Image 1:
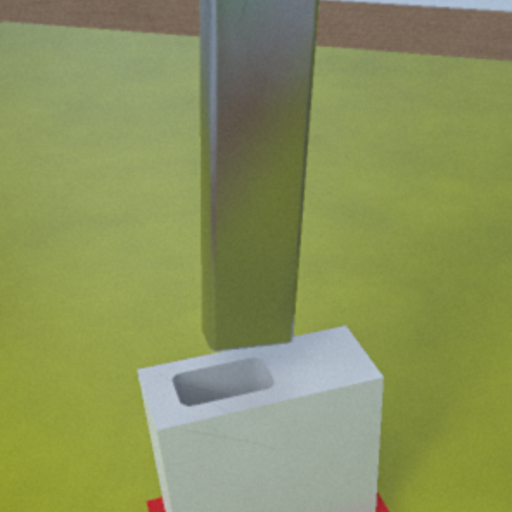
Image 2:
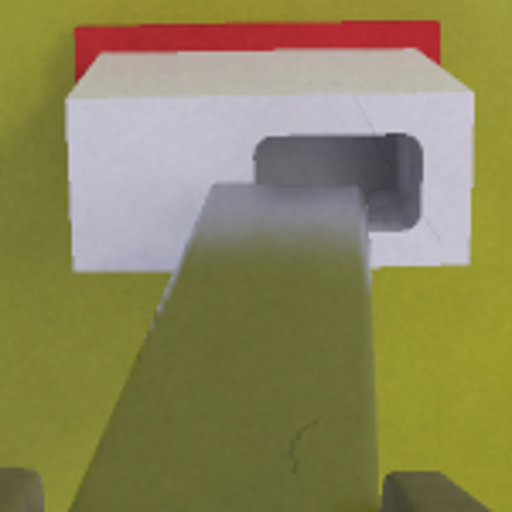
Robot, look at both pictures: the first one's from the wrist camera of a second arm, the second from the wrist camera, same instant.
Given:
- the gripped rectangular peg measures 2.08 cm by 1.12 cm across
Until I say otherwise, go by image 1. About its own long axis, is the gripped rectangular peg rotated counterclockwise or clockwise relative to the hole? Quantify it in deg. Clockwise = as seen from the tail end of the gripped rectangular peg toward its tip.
1° clockwise
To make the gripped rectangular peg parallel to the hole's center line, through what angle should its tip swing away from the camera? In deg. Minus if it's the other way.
+3
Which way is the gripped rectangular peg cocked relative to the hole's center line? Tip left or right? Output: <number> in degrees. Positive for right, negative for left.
-6
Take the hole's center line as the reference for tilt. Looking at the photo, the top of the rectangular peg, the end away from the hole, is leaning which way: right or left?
right
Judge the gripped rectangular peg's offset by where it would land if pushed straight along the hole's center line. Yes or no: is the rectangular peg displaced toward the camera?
No
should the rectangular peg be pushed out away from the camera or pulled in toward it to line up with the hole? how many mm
pulled in toward the camera, 4.6 mm
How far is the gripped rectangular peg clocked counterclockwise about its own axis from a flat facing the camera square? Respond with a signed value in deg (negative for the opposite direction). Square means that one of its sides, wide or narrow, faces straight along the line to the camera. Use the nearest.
+16
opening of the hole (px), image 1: (223, 380)
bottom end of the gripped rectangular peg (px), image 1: (247, 337)
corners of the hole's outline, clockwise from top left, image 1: (169, 375), (260, 355), (277, 386), (182, 408)
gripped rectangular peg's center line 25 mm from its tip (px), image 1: (250, 241)
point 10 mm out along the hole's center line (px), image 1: (219, 347)
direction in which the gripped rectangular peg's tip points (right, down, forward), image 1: [-0.09, 0.80, 0.60]
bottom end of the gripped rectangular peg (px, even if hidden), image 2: (287, 223)
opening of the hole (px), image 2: (338, 184)
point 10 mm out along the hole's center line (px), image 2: (346, 202)
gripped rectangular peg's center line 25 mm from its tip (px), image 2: (276, 287)
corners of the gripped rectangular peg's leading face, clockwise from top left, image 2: (217, 187), (359, 191), (357, 258), (216, 253)
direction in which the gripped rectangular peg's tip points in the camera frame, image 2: [0.13, -0.21, 0.97]
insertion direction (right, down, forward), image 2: [0.02, -0.19, 0.98]
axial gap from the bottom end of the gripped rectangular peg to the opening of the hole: 9.0 mm
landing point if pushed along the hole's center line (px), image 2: (283, 206)
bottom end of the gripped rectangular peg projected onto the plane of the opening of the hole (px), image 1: (249, 367)
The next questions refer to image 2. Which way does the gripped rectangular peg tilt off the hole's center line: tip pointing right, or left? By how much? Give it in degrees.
6° right
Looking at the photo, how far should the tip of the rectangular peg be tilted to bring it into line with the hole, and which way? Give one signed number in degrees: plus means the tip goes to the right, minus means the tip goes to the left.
-6°
